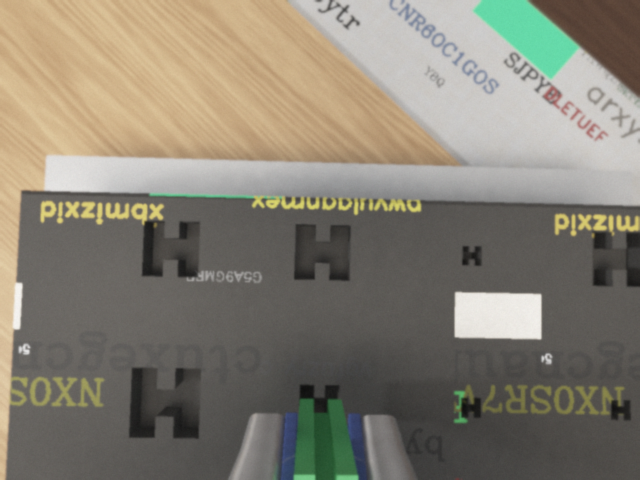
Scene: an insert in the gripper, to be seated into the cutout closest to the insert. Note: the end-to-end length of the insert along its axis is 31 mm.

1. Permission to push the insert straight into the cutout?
Yes. It's lined up and straight, so push it straight in.
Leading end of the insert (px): x=320, y=420
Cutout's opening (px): x=319, y=405
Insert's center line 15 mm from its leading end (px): x=322, y=453
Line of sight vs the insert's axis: 20°
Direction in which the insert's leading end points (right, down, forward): [-0.02, 0.04, 1.00]
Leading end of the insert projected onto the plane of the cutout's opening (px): x=319, y=405
